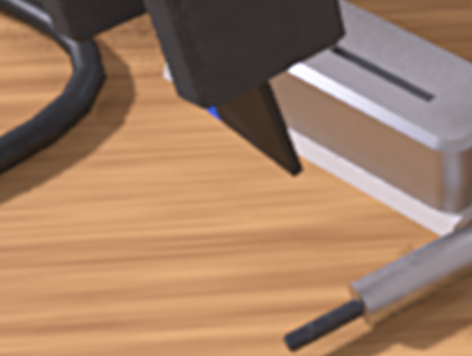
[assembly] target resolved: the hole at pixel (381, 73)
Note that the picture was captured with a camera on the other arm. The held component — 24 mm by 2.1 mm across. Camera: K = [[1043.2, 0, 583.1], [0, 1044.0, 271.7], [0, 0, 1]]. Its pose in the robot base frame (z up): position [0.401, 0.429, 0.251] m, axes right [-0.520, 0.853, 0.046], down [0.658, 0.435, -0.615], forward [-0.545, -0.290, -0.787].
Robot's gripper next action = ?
Tilt the held component's back end 9° right and 9° to the far side, pivoting on its leading end. Roll it 6° counterclockwise, as seen from its back end. Shift the held component 23.3 mm right and 20.8 mm to the far side. Then slide it straight in.
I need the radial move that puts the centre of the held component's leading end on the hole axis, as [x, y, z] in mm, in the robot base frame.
[-31.0, 2.3, -3.3]
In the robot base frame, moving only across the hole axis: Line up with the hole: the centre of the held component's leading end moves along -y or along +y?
+y
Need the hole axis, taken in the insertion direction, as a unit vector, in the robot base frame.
[0.11, 0.00, -0.99]
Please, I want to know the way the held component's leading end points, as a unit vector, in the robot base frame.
[-0.12, 0.00, -0.99]
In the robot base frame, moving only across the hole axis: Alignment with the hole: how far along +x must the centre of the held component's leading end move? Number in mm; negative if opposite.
-31.0
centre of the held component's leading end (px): (251, 138)
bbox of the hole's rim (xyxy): [328, 44, 436, 102]
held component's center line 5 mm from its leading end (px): (243, 118)
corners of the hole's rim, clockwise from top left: (328, 50), (336, 44), (436, 96), (428, 102)
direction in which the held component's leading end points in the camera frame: [0.01, 0.53, 0.85]
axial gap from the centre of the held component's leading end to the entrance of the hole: 3.4 mm
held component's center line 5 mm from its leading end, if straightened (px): (247, 114)
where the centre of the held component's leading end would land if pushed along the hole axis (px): (254, 154)
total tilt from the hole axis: 13°
